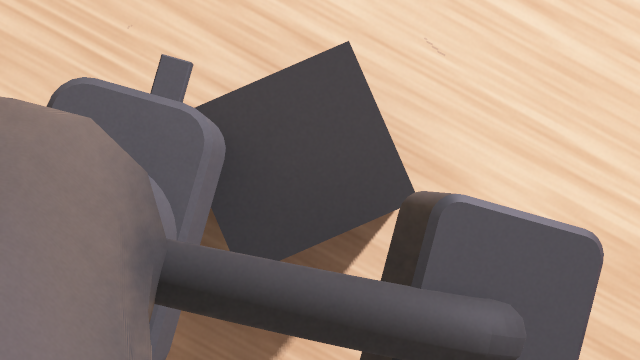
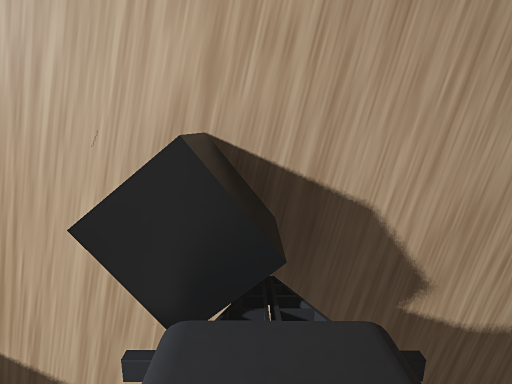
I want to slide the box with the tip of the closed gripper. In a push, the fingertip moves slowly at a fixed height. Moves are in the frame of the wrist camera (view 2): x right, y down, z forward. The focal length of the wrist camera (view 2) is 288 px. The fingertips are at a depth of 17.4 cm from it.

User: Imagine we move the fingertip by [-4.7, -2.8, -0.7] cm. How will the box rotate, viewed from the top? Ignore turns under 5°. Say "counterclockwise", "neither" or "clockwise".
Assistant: clockwise
